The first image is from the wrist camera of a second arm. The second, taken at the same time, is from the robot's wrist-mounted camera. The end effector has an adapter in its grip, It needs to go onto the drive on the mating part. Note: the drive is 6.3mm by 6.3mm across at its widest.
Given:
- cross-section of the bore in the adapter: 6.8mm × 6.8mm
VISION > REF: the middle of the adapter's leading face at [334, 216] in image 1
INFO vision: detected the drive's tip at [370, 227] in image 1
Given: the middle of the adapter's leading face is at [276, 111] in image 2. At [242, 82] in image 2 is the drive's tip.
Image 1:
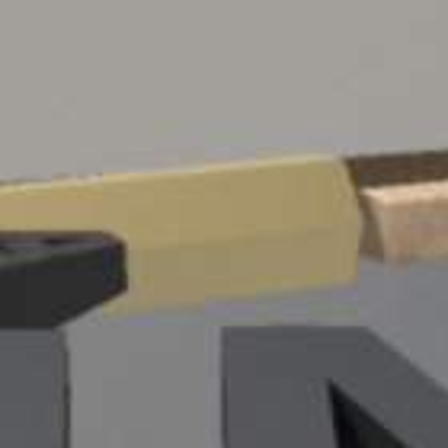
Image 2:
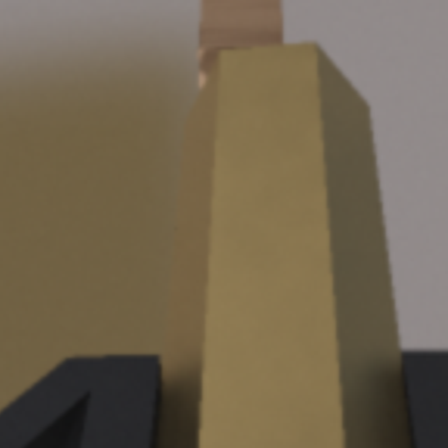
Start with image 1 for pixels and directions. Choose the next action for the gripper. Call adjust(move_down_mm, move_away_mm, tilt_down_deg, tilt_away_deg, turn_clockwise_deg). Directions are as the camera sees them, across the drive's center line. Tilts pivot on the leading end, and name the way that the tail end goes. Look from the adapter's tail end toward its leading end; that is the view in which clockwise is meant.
adjust(1.4, -2.2, 0, 1, 5)
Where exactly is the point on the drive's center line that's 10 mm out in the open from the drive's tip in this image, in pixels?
[275, 237]
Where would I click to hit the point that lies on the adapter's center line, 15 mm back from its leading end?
[192, 232]
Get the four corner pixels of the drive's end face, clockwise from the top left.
[354, 189], [384, 200], [386, 267], [356, 253]
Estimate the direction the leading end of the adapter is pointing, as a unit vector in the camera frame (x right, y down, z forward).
[0.94, -0.04, 0.35]
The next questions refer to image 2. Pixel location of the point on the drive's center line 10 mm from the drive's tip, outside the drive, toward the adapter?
[241, 164]
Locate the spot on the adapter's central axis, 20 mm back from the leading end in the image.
[279, 302]
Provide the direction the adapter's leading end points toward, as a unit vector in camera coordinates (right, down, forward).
[0.00, -0.53, 0.85]
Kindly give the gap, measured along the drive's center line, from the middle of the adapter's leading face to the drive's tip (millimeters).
2.6
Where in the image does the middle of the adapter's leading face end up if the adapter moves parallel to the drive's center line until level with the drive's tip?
[275, 91]
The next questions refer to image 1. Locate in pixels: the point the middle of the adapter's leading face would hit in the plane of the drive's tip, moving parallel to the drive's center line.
[358, 214]
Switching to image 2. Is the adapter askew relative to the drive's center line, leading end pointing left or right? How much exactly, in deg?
0.6° right
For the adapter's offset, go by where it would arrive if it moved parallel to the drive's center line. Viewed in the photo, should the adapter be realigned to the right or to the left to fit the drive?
Left
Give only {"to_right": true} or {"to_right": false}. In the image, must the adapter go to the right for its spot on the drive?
{"to_right": false}
